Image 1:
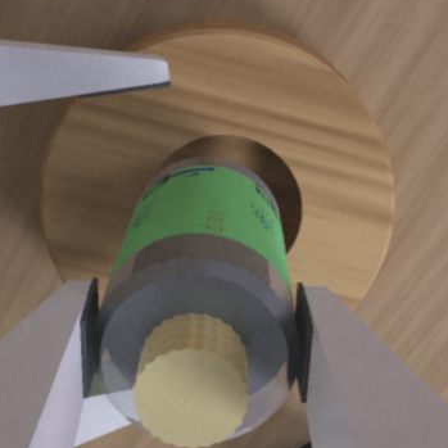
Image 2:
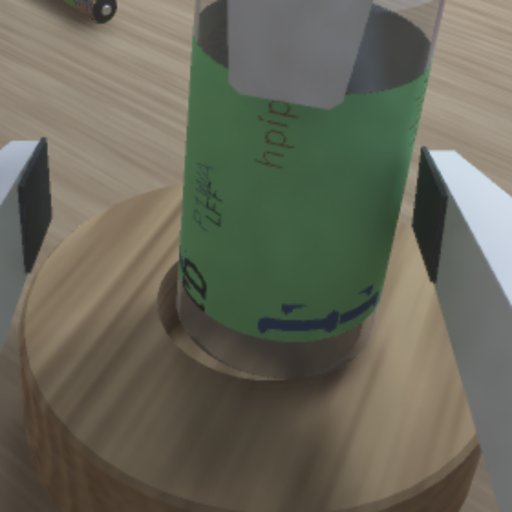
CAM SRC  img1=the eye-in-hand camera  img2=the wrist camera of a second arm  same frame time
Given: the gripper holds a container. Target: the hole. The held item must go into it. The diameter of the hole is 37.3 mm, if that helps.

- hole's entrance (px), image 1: [223, 212]
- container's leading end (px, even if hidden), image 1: [207, 225]
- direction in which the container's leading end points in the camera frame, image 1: [0.04, -0.40, 0.91]
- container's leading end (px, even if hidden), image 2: [274, 313]
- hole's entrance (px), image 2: [260, 302]
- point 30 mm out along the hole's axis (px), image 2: [277, 164]
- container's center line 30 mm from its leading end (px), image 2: [294, 171]
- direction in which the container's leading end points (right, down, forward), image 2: [-0.08, 0.84, 0.54]
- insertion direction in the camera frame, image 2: [-0.08, 0.84, 0.54]
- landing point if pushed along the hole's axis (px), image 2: [273, 320]
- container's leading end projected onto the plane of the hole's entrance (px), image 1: [207, 223]
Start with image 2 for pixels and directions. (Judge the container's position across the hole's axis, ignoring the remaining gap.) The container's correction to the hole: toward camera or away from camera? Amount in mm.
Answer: Away from camera, 4 mm.
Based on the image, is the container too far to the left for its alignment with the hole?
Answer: No
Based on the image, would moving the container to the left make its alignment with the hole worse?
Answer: No
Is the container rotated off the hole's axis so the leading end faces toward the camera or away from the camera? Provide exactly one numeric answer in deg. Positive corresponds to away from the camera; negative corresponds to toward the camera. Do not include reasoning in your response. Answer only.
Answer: 0
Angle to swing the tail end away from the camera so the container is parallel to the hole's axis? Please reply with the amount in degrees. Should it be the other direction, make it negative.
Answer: 0
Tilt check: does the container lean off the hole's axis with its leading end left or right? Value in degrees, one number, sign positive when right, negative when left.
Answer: 0
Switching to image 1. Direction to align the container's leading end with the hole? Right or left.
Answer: right
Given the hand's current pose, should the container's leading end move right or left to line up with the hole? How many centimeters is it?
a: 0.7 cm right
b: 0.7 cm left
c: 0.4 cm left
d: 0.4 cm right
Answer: d
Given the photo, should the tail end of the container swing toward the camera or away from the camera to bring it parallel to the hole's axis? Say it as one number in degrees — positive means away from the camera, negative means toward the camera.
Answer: 0
